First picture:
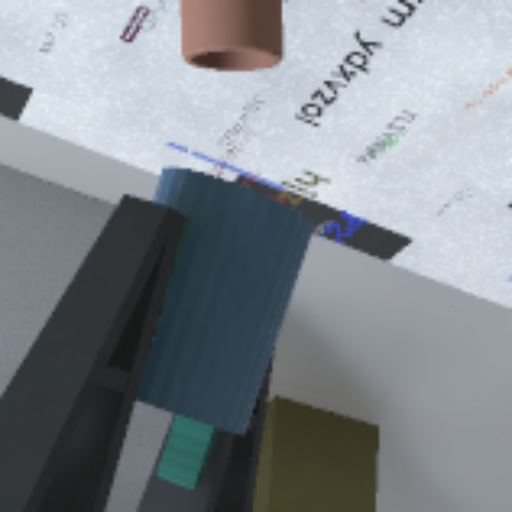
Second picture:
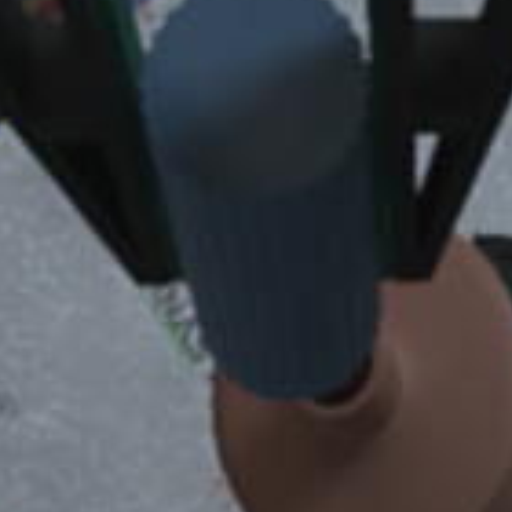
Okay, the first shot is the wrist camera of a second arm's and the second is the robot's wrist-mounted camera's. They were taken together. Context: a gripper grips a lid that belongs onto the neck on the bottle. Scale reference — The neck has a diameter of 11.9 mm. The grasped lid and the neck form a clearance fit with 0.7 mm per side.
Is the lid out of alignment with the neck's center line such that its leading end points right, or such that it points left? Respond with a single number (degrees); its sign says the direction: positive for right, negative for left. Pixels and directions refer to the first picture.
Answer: 20

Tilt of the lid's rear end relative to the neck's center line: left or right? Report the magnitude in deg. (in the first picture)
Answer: Left, 20°

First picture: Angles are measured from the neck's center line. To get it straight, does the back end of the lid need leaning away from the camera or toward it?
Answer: Away from the camera

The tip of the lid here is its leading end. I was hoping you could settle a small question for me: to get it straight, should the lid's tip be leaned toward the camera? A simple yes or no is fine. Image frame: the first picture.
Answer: Yes

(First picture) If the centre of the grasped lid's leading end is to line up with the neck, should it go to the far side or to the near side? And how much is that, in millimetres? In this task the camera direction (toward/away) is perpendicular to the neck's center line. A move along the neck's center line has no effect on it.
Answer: 0 mm

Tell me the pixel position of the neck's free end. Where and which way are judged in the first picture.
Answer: [233, 60]

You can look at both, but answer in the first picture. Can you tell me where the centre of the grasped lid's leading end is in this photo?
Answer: [239, 199]

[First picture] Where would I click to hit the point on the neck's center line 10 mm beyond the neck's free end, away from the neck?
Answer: [235, 149]

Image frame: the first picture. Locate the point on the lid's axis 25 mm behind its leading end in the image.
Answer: [174, 397]

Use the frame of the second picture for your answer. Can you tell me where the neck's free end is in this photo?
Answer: [332, 360]

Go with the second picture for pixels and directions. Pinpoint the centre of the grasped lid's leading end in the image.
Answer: [289, 311]

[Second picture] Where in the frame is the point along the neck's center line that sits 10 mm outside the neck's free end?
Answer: [305, 328]

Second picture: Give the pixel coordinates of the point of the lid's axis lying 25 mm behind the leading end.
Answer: [257, 102]

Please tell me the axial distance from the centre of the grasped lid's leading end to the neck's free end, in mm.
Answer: 16 mm

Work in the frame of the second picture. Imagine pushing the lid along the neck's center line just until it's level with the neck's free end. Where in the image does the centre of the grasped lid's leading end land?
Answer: [334, 364]

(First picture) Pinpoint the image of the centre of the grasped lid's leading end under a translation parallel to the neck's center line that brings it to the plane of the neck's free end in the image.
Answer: [235, 60]

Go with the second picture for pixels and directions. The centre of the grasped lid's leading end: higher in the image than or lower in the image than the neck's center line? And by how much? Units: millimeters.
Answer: 0 mm

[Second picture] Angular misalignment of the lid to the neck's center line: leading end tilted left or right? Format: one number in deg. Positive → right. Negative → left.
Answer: -12
